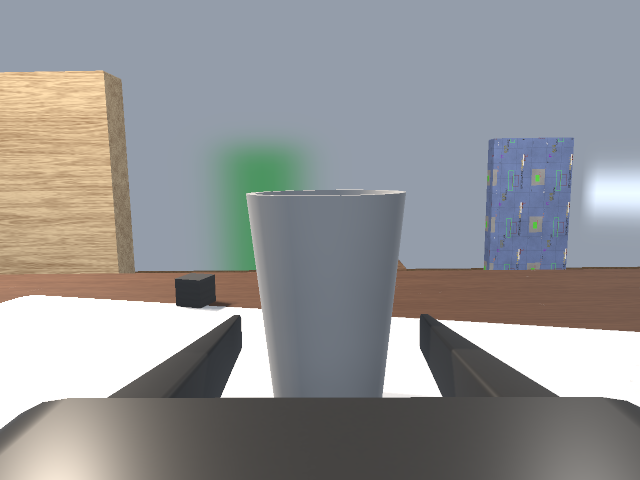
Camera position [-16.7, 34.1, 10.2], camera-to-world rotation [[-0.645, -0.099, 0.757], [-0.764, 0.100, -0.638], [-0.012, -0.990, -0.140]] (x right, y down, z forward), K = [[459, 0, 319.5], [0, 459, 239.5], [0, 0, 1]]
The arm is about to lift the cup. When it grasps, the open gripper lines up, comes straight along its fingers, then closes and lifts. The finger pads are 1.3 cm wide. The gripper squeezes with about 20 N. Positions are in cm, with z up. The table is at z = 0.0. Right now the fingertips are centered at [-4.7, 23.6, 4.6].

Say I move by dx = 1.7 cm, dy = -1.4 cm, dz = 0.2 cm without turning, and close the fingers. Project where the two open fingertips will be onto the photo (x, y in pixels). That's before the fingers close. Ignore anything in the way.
[249, 308] and [406, 307]

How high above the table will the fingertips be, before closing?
4.8 cm

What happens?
It's held firmly, and lifts cleanly.
